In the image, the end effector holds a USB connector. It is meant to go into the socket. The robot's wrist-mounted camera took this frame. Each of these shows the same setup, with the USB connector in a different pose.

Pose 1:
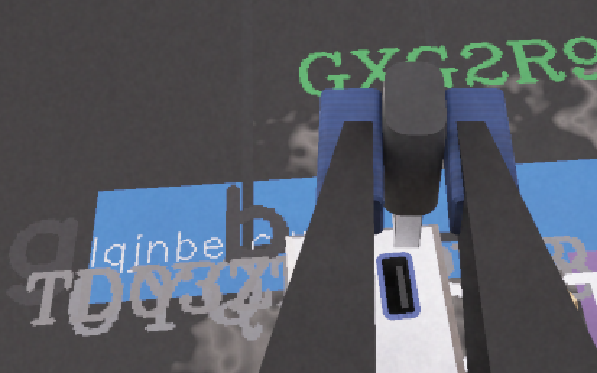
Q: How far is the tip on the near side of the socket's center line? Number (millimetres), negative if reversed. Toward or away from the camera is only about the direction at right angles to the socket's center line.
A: 2.7
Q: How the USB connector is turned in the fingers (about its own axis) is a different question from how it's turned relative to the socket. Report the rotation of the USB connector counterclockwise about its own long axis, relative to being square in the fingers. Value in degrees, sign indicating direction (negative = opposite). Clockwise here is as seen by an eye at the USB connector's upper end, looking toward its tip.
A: 0
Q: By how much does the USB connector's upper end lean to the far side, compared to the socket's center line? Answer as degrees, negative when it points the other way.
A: -1
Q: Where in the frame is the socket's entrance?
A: (397, 285)
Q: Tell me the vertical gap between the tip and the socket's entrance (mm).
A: 27.9 mm

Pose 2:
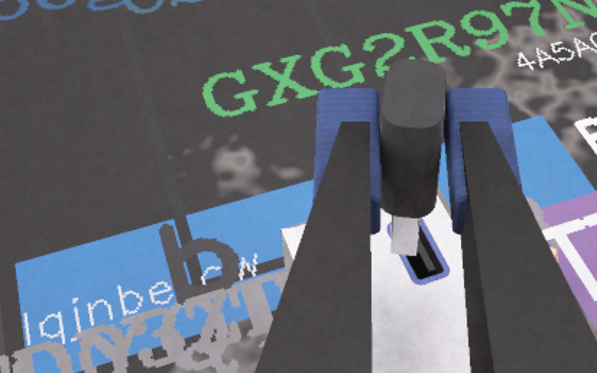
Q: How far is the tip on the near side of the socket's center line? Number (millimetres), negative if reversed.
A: 3.9
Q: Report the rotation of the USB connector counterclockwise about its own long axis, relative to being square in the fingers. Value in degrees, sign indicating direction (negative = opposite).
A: -7
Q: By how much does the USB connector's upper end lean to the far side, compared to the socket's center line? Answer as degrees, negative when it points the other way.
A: 0
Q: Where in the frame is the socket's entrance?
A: (417, 249)
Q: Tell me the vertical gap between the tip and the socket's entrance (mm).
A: 11.6 mm

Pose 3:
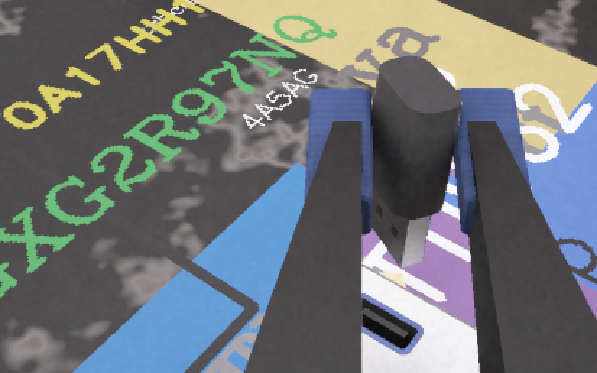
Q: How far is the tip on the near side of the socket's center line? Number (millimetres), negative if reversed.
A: -1.6
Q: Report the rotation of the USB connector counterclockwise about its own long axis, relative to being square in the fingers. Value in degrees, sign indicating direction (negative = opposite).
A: 27
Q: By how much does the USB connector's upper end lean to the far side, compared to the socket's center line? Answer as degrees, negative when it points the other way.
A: 5
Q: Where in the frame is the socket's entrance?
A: (382, 323)
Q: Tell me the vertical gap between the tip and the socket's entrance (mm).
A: 21.6 mm

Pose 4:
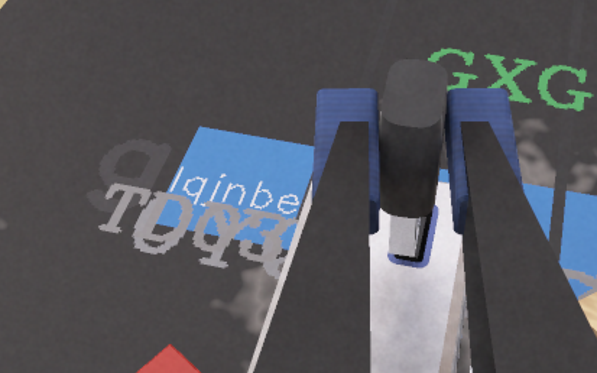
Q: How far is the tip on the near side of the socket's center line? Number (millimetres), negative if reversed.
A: 5.3
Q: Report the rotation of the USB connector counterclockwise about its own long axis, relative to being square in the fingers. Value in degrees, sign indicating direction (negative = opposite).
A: -10
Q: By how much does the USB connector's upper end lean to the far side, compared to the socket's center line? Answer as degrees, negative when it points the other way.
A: 0
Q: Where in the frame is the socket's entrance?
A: (413, 232)
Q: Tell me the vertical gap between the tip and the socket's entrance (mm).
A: 8.2 mm

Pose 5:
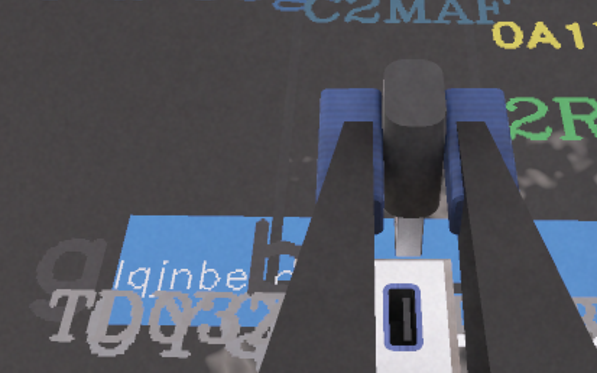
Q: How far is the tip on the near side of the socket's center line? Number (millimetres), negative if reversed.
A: 0.0
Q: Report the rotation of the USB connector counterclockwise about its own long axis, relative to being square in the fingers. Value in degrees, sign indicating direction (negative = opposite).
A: 0
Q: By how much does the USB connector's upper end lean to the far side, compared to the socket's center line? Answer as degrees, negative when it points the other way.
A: 0
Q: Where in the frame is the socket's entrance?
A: (402, 316)
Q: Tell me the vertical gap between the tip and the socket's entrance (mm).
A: 27.9 mm

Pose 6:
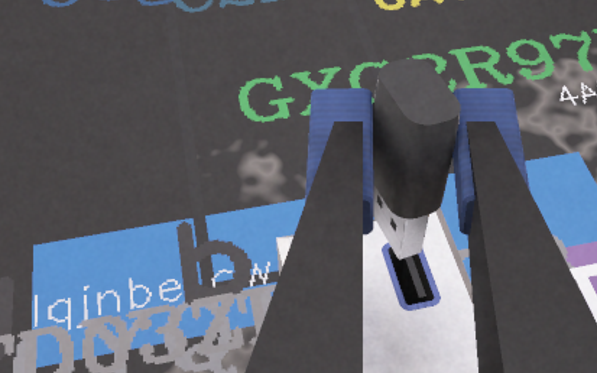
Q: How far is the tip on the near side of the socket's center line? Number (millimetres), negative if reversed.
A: -0.7
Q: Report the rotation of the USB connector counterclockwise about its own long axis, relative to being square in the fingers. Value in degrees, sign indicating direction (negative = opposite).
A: 25
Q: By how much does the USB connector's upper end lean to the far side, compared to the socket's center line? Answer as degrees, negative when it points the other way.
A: 1
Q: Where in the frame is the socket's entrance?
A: (410, 273)
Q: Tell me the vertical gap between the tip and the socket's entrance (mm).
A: 11.2 mm

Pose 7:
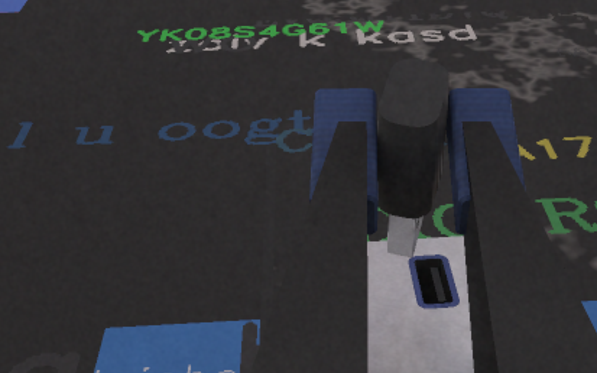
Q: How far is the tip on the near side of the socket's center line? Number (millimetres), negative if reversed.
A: 2.0
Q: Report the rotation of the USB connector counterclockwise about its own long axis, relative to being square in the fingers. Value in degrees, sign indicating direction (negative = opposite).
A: -14
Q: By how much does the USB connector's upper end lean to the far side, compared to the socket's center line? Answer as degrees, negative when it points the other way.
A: -17
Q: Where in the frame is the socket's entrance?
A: (433, 280)
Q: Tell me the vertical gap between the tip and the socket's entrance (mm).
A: 12.8 mm

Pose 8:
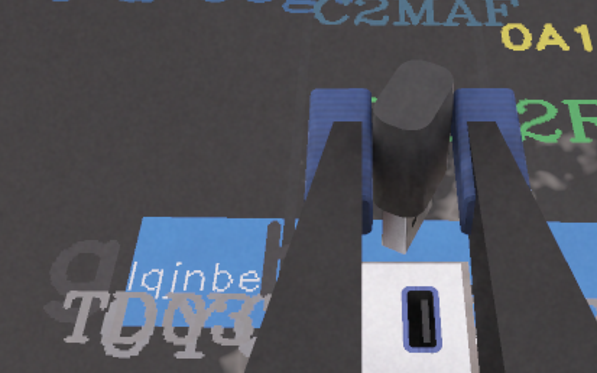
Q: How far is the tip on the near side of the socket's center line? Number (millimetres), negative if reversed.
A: 0.0
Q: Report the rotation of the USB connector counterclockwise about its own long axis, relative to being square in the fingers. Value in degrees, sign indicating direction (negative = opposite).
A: -26
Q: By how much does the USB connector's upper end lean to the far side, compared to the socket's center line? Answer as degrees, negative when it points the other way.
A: -2
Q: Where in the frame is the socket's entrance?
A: (421, 318)
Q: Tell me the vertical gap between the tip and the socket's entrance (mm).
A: 29.5 mm
